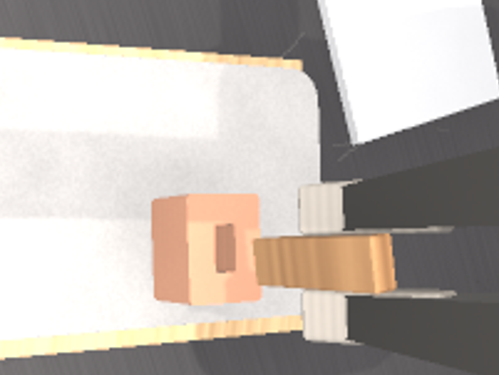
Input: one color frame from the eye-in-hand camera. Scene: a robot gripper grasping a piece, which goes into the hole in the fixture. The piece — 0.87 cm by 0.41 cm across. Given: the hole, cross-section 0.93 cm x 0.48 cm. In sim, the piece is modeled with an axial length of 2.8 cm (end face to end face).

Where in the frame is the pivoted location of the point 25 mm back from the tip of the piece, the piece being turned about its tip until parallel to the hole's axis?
[371, 263]
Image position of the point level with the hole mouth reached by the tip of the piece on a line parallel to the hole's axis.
[239, 260]
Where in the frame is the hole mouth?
[225, 248]
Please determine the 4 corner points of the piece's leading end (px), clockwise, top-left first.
[252, 241], [266, 239], [271, 280], [257, 283]
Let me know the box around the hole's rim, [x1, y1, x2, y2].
[214, 223, 236, 273]
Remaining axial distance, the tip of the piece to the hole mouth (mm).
6.6 mm
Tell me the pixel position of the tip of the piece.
[262, 261]
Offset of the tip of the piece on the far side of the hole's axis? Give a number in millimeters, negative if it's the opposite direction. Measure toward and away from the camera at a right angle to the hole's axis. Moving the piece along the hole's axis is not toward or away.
+3.3
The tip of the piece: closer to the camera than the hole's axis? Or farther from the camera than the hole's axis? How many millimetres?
farther, 3.3 mm
